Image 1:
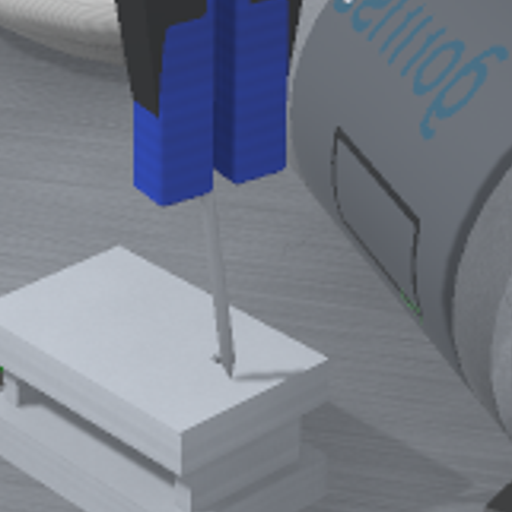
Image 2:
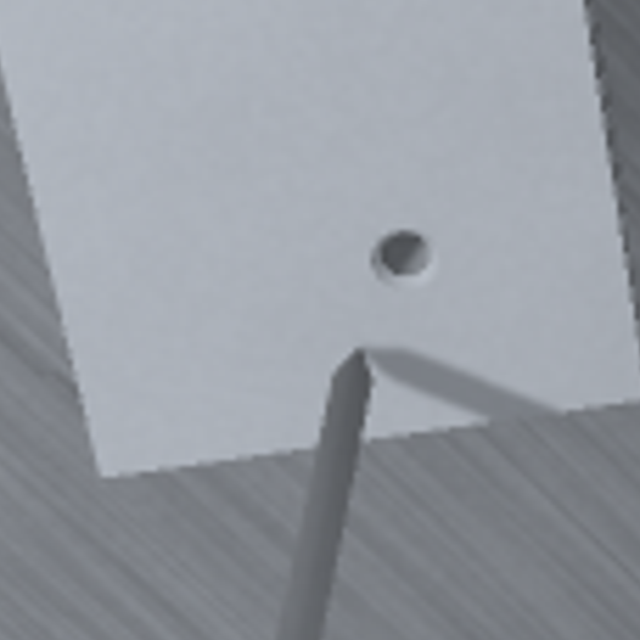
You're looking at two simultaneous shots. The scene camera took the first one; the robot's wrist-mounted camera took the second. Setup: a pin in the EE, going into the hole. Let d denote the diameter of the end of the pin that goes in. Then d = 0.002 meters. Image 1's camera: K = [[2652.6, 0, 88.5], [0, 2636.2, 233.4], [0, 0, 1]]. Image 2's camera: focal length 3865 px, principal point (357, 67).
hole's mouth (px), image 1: (224, 358)
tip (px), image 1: (230, 377)
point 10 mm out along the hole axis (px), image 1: (224, 296)
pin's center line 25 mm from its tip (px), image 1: (210, 221)
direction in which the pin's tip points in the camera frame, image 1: [0.13, 0.86, 0.50]
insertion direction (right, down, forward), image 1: [0.02, 0.88, 0.48]
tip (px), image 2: (358, 349)
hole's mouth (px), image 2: (405, 259)
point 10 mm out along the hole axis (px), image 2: (408, 369)
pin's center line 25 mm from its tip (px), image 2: (299, 635)
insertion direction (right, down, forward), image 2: [0.00, -0.47, 0.88]
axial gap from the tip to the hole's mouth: 0.2 mm
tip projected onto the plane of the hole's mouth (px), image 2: (358, 348)
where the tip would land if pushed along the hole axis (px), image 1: (230, 378)

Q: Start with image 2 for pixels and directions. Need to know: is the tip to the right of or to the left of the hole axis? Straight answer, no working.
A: left

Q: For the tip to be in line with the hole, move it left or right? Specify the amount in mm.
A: right, 2.4 mm

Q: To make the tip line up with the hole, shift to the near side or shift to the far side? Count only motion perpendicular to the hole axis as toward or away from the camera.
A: near side

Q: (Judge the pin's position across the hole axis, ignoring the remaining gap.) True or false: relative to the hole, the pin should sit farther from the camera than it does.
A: False

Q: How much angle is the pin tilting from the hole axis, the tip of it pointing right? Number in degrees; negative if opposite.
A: 6

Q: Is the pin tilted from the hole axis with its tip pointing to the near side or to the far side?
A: far side

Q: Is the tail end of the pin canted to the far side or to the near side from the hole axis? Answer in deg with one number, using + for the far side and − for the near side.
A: -2
